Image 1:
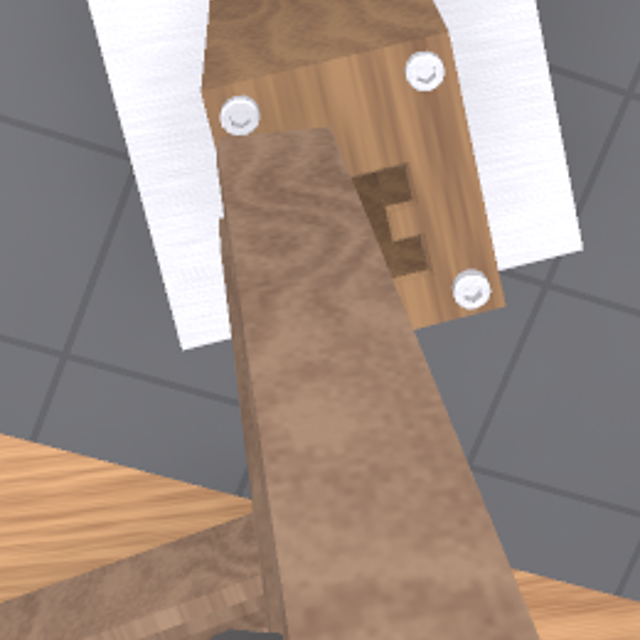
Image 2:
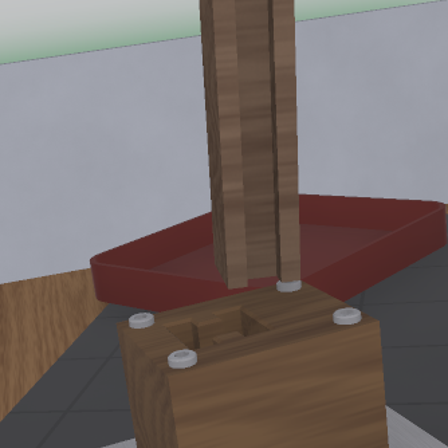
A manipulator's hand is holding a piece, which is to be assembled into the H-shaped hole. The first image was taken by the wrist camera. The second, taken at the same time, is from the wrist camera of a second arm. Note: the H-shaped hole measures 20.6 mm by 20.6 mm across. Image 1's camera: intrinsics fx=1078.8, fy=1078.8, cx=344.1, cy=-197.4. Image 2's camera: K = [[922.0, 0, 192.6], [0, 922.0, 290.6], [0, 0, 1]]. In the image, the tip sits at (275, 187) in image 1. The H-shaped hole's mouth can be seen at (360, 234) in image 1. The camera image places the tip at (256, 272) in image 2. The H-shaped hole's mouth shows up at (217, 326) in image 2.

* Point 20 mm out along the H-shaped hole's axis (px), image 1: (373, 305)
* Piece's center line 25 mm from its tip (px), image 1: (295, 267)
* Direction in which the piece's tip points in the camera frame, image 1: [-0.18, -0.11, 0.98]
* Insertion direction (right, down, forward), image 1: [-0.09, -0.16, 0.98]
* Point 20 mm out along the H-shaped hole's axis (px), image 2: (207, 249)
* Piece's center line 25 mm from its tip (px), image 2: (252, 179)
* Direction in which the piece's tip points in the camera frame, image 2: [0.06, 0.92, 0.38]
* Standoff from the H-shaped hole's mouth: 7.7 mm
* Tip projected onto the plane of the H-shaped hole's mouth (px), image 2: (259, 299)
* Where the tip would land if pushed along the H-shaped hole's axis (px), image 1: (274, 163)
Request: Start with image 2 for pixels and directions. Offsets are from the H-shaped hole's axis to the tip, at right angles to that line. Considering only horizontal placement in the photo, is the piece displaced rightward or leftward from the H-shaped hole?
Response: It's displaced rightward.
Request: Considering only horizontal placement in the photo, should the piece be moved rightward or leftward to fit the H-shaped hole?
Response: It should be moved leftward.
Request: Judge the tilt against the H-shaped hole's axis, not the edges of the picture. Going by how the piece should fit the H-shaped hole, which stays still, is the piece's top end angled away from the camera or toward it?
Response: The top end is angled 5 degrees toward the camera.
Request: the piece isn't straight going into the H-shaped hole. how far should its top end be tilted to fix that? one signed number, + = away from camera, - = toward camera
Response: +5°
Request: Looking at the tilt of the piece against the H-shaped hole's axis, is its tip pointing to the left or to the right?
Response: Left
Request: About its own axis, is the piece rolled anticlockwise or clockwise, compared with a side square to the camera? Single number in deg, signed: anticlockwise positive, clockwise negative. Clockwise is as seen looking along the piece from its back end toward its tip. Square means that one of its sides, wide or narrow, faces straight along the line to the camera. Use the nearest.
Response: 12
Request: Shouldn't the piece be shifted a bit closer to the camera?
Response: Yes
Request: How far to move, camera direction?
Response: 16.7 mm toward the camera.
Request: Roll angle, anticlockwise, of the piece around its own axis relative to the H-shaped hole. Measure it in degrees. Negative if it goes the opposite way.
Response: -11
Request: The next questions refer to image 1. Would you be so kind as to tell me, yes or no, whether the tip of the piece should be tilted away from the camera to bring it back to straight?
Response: No
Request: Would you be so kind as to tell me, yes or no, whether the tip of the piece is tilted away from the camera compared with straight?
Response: Yes
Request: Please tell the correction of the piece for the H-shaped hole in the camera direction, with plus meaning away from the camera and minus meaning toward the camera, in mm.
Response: +15.4 mm
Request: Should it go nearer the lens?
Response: No
